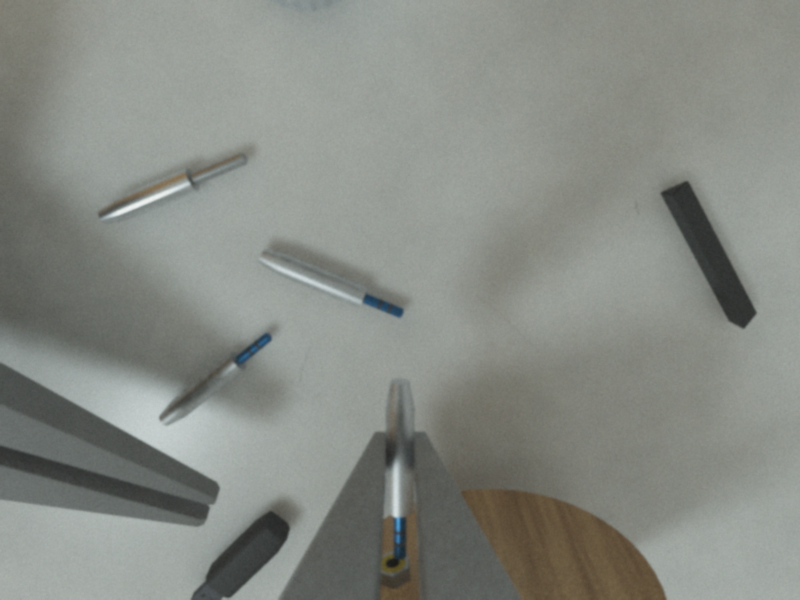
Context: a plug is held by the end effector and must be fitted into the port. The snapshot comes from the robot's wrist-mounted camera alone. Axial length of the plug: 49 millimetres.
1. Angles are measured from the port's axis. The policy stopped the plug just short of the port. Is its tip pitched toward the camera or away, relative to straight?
Its tip is pitched toward the camera.
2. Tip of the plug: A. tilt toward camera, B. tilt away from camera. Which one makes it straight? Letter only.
B
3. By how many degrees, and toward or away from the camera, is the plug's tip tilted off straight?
4 degrees, toward the camera.
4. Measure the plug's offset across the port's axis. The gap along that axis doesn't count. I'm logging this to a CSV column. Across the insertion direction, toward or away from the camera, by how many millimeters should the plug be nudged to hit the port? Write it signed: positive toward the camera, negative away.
-0.7
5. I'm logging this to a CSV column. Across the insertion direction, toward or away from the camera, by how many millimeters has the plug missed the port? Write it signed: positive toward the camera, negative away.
0.7
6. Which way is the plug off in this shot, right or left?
It's off to the right.
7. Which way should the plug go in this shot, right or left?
It should go left.
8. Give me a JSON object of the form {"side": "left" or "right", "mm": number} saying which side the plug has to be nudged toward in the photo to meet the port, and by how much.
{"side": "left", "mm": 2.2}
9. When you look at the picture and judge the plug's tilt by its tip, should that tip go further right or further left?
The tip should go further right.
